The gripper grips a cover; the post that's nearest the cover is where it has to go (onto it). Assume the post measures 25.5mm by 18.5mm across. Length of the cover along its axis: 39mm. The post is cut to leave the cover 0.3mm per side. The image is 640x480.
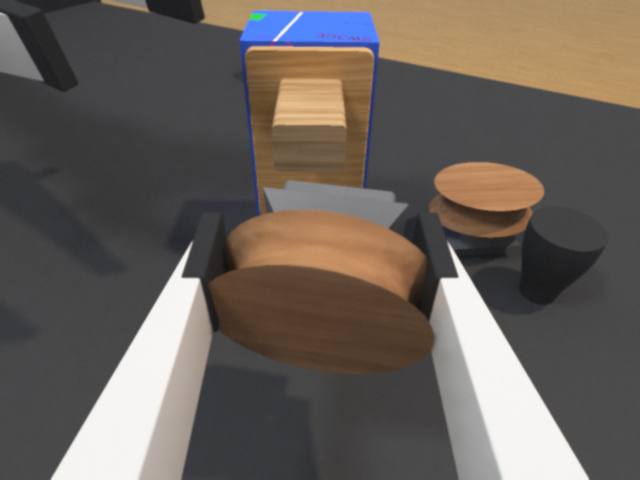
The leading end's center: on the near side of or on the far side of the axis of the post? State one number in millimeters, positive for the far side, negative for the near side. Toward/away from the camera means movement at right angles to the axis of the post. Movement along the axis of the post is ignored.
6.2
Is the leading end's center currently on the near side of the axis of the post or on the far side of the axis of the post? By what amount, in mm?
6.2 mm to the far side
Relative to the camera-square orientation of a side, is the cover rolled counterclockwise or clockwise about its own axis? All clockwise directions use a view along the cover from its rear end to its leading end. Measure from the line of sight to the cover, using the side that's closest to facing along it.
Counterclockwise
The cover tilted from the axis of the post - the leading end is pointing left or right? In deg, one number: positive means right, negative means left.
11
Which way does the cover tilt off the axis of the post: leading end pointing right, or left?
Right
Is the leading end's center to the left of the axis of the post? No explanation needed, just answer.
No
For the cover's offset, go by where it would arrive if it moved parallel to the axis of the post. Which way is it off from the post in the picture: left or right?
Right
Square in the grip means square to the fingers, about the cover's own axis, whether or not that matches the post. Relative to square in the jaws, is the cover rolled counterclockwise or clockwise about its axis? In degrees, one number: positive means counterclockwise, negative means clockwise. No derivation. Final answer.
1
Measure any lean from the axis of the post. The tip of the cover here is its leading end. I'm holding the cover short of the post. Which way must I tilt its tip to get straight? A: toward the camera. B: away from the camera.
B
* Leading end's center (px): (338, 217)
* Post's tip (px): (309, 149)
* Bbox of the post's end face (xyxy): [271, 124, 347, 172]
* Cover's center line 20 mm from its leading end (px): (327, 266)
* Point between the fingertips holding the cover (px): (320, 240)
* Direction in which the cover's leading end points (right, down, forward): [0.18, -0.72, 0.67]
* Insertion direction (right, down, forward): [0.00, -0.65, 0.76]
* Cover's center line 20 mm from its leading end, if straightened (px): (341, 262)
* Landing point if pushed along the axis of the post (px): (335, 164)
